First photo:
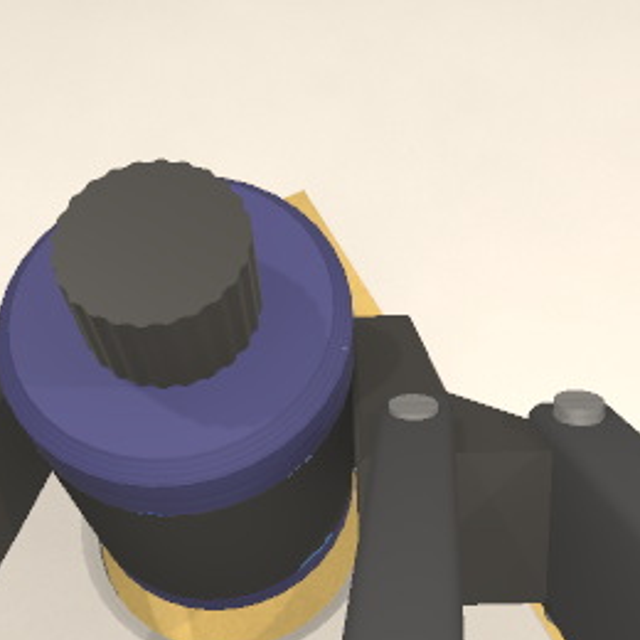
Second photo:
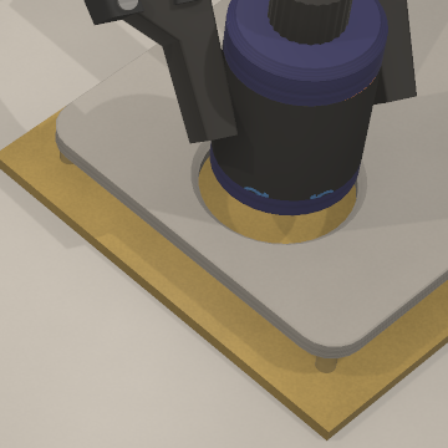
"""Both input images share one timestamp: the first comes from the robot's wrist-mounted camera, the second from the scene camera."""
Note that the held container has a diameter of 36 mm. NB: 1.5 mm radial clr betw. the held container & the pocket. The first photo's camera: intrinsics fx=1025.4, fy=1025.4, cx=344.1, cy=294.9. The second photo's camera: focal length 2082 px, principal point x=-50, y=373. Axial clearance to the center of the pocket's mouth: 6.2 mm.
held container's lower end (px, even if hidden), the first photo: x=225, y=484
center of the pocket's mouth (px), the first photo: x=229, y=508
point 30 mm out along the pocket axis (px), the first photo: x=203, y=424
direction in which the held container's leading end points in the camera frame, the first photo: [0.01, 0.51, 0.86]
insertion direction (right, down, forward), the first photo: [0.01, 0.51, 0.86]
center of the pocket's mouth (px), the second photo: x=278, y=176
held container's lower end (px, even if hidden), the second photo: x=283, y=164
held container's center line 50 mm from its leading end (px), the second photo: x=308, y=14
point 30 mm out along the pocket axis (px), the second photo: x=292, y=91
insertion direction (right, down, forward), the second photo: [0.02, 0.58, 0.81]
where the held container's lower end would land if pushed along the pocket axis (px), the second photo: x=280, y=180
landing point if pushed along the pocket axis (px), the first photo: x=230, y=499

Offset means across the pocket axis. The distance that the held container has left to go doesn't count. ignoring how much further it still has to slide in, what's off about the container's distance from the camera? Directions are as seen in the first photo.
it's too far

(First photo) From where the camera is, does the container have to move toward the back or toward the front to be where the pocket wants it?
front

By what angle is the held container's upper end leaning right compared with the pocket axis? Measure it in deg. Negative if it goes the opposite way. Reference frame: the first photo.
0

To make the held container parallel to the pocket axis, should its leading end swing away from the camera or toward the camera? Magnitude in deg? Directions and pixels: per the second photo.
0°

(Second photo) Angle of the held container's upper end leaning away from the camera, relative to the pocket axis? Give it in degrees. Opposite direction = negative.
0
